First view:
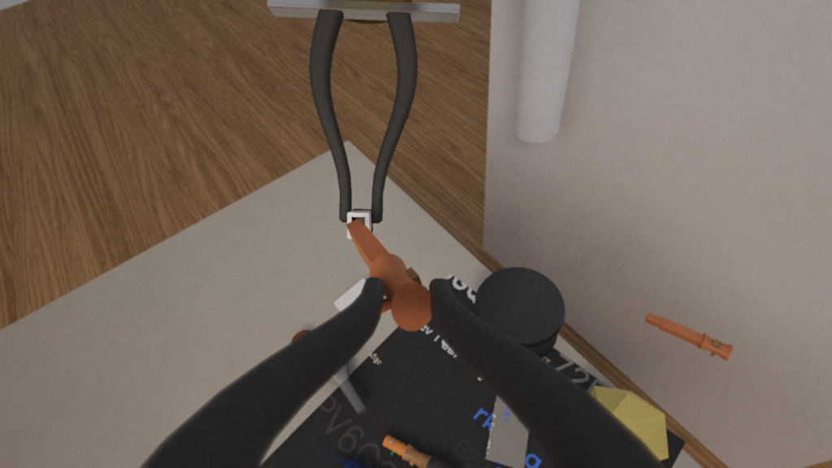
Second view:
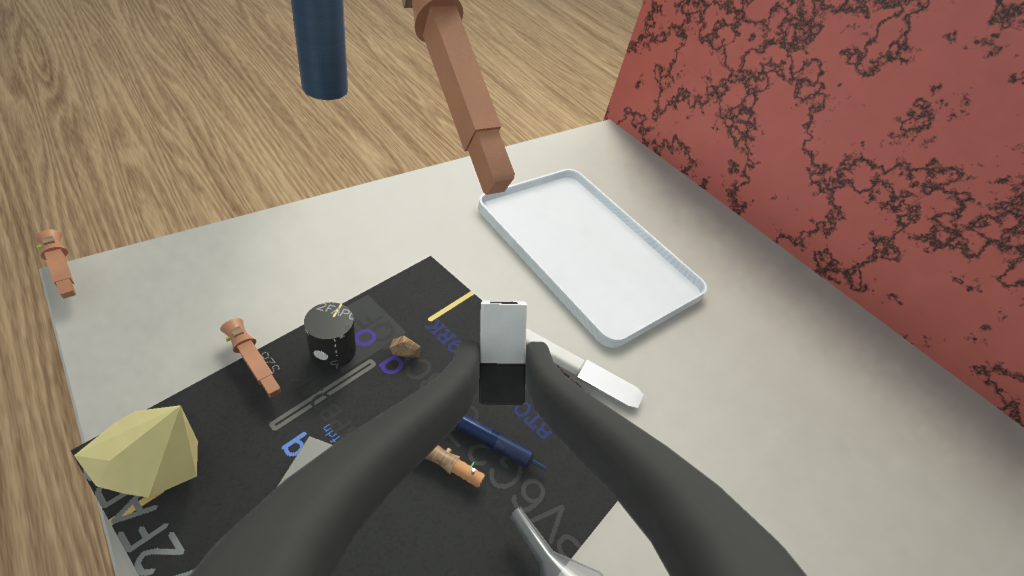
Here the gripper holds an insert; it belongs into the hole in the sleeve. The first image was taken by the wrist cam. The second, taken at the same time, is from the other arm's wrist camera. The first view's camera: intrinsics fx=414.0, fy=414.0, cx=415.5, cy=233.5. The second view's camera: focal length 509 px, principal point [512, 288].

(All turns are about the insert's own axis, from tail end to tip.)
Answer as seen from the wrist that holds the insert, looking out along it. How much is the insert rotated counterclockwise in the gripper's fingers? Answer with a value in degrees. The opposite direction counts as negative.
20
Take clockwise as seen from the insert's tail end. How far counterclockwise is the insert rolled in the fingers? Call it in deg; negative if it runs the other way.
20
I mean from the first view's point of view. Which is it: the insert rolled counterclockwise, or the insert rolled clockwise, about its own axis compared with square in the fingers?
Counterclockwise
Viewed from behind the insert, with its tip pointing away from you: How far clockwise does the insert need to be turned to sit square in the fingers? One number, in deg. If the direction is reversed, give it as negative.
20
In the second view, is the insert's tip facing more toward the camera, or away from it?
Toward
